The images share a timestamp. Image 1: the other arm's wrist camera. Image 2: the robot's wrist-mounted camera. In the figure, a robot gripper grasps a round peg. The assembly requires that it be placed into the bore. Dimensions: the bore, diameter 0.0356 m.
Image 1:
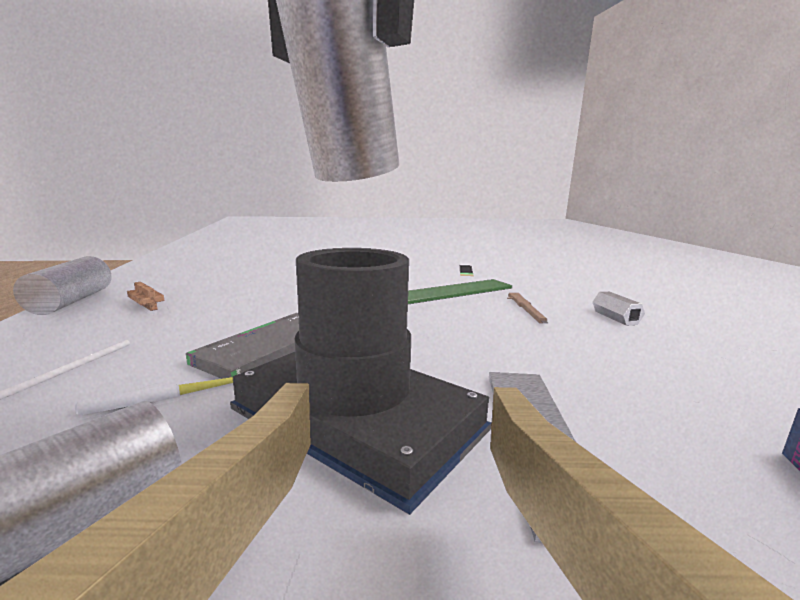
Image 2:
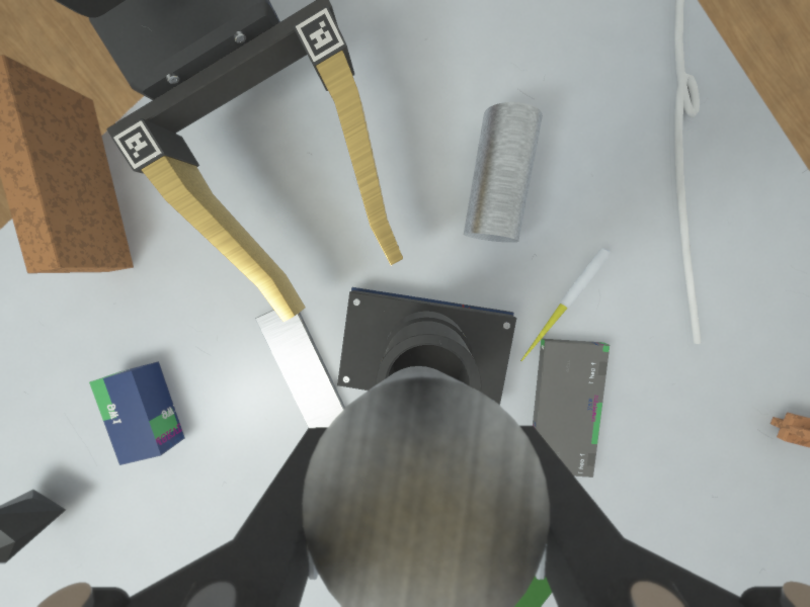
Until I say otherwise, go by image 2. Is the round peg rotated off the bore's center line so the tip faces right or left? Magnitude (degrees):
1° left
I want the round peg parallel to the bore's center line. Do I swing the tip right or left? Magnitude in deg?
1° right
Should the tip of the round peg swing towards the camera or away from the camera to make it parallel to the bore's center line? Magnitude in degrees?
16° towards
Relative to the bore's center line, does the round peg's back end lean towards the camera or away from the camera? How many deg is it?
16° towards
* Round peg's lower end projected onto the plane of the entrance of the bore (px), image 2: (419, 380)
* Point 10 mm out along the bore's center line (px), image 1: (353, 232)
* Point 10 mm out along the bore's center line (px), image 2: (428, 394)
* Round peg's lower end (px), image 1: (357, 169)
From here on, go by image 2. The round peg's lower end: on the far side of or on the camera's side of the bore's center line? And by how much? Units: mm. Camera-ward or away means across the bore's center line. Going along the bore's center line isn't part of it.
2.5 mm to the camera's side
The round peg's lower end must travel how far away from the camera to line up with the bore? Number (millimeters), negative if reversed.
+2.5
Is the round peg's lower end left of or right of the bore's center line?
Left
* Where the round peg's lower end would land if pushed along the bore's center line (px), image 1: (357, 259)
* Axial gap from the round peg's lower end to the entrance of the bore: 33.7 mm
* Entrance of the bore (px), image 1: (353, 257)
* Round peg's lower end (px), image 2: (418, 415)
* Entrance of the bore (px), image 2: (428, 385)
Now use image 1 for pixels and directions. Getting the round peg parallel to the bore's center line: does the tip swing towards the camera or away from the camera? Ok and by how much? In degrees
13° towards
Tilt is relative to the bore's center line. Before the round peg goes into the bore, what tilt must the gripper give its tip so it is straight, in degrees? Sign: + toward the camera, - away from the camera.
+13°
